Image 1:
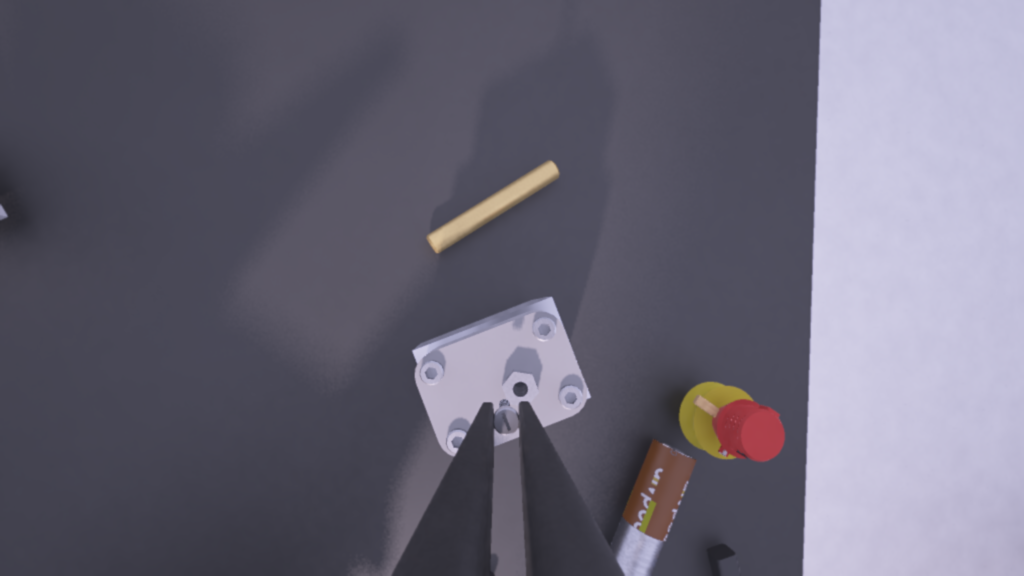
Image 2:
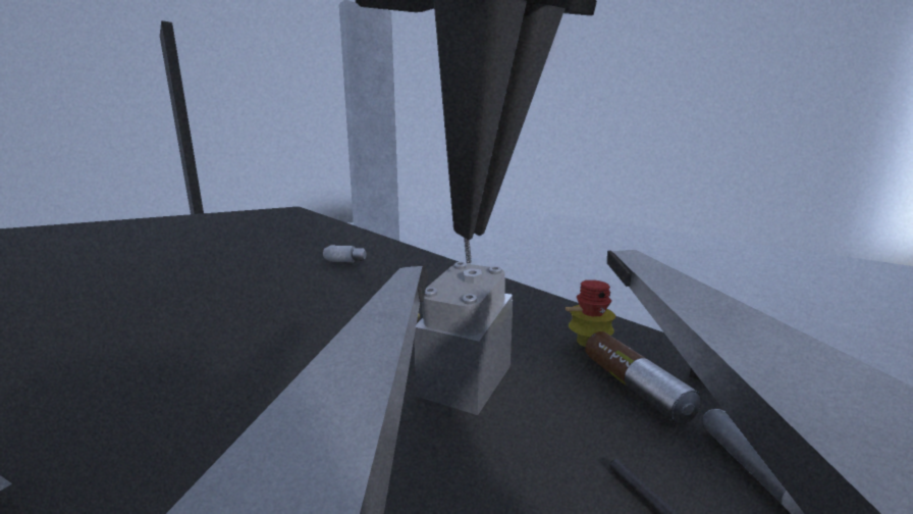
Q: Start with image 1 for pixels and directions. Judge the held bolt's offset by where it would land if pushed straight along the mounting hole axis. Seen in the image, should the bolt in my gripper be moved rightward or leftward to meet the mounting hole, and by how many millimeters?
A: Rightward, 4 mm
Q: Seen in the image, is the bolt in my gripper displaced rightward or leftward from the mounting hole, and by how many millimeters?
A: Leftward, 4 mm
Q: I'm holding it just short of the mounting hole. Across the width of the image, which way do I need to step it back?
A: To the right.
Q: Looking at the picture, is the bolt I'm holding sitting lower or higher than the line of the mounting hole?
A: lower
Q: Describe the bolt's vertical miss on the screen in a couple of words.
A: Too far down
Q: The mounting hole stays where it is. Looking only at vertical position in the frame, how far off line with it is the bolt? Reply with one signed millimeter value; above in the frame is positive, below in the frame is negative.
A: -2 mm
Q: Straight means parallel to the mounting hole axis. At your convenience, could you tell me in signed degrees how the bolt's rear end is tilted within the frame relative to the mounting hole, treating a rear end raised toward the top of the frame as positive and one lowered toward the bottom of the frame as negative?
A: +5.3°
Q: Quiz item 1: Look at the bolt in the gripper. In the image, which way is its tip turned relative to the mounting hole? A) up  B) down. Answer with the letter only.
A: B
